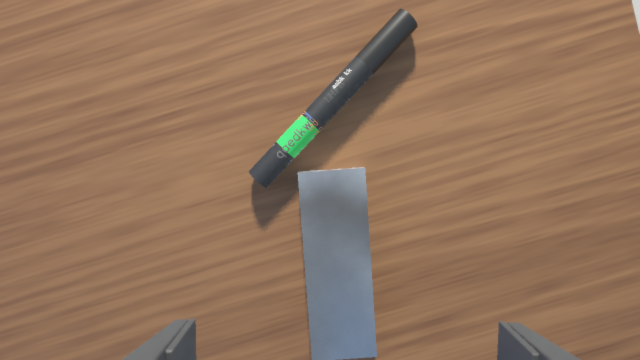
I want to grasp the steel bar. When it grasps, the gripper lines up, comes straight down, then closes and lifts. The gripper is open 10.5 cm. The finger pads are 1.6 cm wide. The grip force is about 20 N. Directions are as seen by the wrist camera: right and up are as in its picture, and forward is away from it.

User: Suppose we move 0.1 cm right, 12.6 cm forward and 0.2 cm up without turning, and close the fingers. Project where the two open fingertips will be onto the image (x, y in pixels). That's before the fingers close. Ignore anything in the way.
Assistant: (256, 261) and (414, 262)

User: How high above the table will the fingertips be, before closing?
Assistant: 0.8 cm

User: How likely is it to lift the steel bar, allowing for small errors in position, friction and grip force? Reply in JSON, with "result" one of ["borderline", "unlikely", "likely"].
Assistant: {"result": "likely"}

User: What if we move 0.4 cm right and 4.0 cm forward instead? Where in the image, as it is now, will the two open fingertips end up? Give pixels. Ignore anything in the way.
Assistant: (233, 305) and (468, 307)

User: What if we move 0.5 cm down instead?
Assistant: (195, 354) and (496, 356)

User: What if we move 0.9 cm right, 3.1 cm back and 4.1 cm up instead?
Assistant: (194, 233) and (581, 236)

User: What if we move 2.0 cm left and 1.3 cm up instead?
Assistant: (138, 303) and (439, 306)

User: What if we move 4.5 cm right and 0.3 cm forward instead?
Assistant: (323, 337) and (618, 339)

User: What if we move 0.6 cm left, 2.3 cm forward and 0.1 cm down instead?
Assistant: (198, 318) and (456, 320)

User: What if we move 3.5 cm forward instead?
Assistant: (220, 308) and (462, 310)
